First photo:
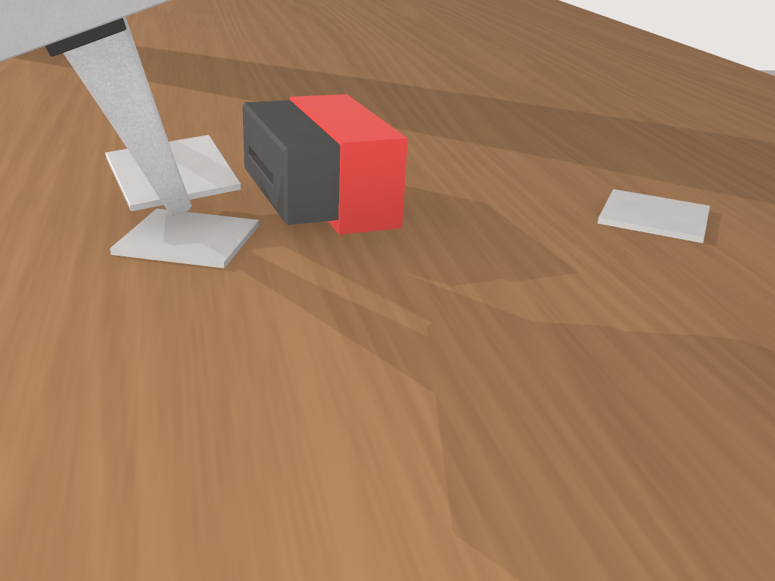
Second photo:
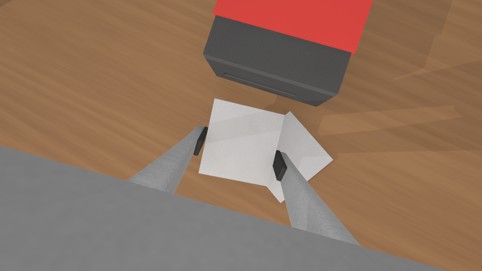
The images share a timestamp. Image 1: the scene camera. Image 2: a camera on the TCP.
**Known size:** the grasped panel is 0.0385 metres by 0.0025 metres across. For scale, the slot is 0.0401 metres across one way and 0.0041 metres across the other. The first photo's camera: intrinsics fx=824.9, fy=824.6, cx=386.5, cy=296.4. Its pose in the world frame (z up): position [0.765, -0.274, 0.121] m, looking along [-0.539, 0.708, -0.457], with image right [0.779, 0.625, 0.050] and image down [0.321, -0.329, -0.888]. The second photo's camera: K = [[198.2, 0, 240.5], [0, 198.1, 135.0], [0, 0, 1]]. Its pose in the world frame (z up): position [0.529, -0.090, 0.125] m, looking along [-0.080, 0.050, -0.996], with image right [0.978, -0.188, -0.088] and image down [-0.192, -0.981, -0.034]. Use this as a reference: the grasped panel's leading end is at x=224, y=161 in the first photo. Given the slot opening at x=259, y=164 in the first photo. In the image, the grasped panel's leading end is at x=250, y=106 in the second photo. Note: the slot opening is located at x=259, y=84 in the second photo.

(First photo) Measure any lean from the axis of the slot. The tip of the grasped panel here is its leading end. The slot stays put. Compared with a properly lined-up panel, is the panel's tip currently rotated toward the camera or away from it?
The tip is rotated 3° away from the camera.

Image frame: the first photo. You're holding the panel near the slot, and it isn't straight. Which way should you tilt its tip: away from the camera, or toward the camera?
toward

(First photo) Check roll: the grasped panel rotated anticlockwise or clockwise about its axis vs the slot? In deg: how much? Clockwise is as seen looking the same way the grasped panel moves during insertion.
clockwise, 12 deg

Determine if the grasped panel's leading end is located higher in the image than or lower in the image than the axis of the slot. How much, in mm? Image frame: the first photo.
higher, 2.2 mm

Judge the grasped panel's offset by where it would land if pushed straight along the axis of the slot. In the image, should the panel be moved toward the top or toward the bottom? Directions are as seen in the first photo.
Bottom
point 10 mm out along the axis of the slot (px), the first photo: x=234, y=166
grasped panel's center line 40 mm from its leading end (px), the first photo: x=119, y=180
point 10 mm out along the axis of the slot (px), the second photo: x=253, y=101
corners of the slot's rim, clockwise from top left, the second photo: x=224, y=72, x=295, y=94, x=294, y=96, x=225, y=75
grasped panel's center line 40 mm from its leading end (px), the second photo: x=233, y=178
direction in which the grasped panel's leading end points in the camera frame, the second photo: [0.22, -0.97, -0.07]
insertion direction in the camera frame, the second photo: [0.32, -0.95, 0.00]
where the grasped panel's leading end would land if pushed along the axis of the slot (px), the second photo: x=258, y=82
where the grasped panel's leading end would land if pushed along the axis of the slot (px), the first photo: x=259, y=158

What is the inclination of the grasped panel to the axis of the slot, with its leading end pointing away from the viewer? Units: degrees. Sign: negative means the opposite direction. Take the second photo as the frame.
-4
